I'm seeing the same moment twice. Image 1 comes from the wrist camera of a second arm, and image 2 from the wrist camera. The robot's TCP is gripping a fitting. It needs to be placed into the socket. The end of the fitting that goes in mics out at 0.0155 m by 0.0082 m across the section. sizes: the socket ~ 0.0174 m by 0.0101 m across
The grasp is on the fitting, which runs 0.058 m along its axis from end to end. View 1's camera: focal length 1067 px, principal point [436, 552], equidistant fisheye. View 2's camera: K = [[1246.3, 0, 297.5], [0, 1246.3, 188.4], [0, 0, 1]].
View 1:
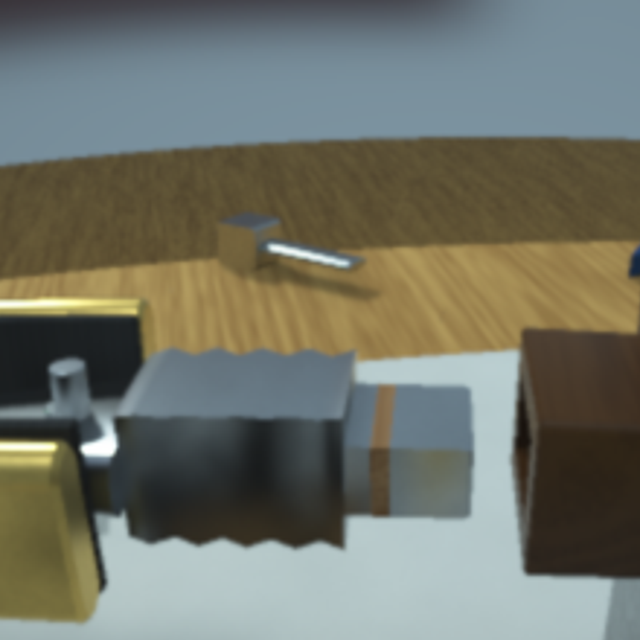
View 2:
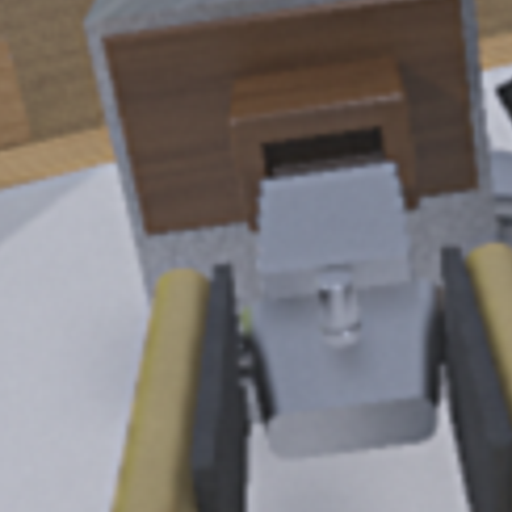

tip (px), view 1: [471, 450]
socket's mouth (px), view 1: [522, 444]
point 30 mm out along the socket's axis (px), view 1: [249, 436]
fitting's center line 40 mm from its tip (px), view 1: [112, 442]
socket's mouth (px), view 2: [325, 166]
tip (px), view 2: [332, 185]
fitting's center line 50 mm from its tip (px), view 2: [348, 385]
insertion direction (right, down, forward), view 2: [-0.01, -0.41, 0.91]
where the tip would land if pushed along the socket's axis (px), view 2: [331, 169]
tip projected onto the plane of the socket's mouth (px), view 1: [522, 452]
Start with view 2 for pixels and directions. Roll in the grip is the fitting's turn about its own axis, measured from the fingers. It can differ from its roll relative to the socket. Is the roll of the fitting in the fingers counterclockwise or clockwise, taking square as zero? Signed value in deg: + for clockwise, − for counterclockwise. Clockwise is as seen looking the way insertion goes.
-4
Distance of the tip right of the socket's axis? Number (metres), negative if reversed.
0.0007
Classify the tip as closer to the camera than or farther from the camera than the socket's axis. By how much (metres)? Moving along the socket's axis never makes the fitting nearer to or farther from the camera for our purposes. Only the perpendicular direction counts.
farther, 0.0005 m
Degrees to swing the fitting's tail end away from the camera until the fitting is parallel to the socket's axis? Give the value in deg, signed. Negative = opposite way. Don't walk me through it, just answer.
0
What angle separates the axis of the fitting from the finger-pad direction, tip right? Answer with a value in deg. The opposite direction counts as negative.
0
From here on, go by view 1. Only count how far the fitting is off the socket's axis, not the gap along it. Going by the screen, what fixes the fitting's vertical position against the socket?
Bring it higher
